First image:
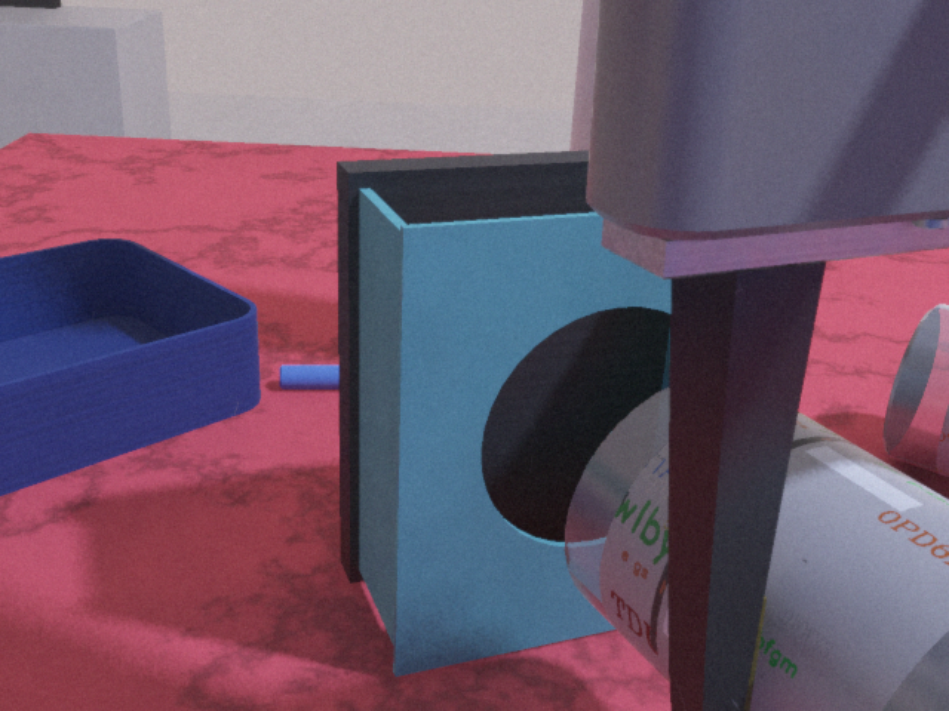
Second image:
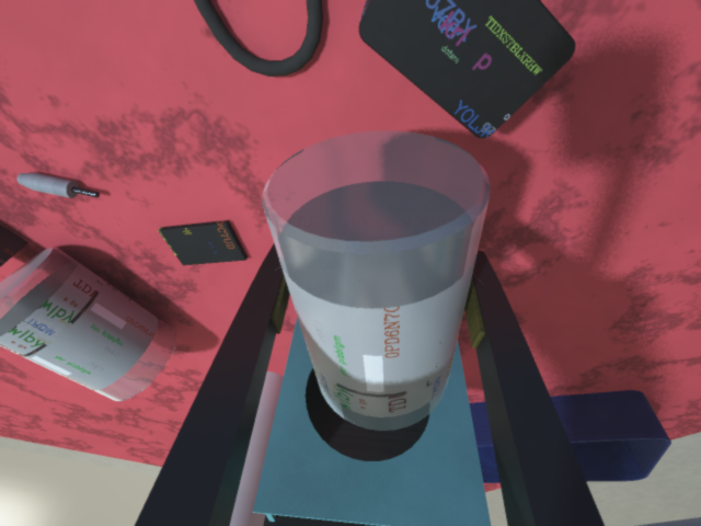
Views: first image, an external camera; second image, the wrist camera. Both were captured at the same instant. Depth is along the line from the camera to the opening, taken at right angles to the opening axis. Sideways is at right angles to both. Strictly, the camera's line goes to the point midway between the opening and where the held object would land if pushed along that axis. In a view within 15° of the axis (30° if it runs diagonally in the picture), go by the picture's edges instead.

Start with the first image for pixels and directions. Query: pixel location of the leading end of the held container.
x=672, y=494

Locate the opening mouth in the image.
x=606, y=432

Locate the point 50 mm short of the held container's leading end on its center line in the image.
x=829, y=616

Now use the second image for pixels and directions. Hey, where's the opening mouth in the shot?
x=368, y=391

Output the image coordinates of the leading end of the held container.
x=381, y=364

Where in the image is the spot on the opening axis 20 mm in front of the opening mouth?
x=371, y=375

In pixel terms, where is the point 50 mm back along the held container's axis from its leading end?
x=378, y=299

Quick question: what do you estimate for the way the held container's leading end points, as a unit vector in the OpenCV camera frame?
[0.09, 0.73, 0.68]

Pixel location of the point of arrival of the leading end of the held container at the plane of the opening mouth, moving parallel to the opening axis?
x=373, y=398

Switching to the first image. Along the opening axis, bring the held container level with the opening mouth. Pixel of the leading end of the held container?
x=598, y=420

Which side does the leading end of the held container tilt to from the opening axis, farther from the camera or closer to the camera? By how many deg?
closer, 6 degrees

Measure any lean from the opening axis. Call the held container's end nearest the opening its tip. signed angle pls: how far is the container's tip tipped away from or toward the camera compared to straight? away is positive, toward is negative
-6°

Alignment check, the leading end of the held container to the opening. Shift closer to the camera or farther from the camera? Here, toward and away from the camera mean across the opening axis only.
farther

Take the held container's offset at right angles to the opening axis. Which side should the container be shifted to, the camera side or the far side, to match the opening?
The far side, 4.8 mm.

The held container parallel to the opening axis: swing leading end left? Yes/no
no
